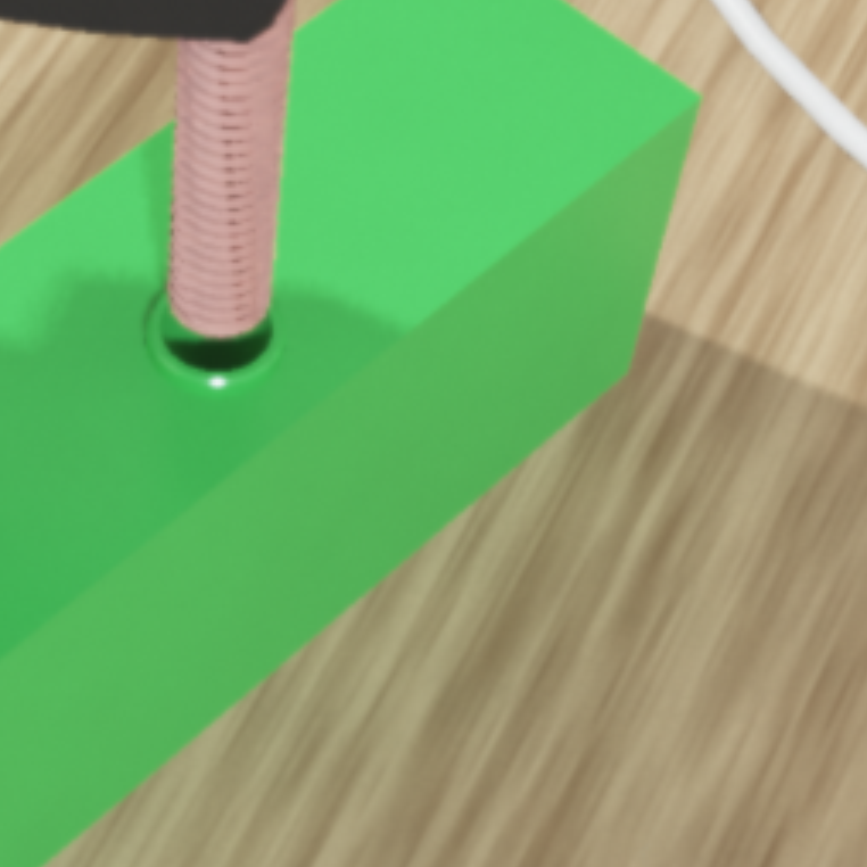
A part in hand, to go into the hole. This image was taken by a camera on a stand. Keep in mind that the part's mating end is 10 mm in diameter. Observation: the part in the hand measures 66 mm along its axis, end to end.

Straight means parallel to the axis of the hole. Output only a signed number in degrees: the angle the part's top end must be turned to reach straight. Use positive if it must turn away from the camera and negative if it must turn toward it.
4
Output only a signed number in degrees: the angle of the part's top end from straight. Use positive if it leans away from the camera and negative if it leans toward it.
-4
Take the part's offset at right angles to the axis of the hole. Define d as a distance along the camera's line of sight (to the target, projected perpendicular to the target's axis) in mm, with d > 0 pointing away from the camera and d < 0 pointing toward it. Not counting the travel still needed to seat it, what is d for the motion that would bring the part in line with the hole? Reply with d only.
0.8
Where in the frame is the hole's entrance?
(216,327)
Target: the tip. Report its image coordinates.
(218,297)
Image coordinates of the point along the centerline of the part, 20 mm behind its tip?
(227,166)
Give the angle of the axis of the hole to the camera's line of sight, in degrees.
39
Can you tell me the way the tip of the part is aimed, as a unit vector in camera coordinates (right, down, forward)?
[0.01, 0.48, 0.88]
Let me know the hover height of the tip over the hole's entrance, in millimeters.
5.5
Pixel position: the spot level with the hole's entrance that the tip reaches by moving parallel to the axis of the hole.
(215,333)
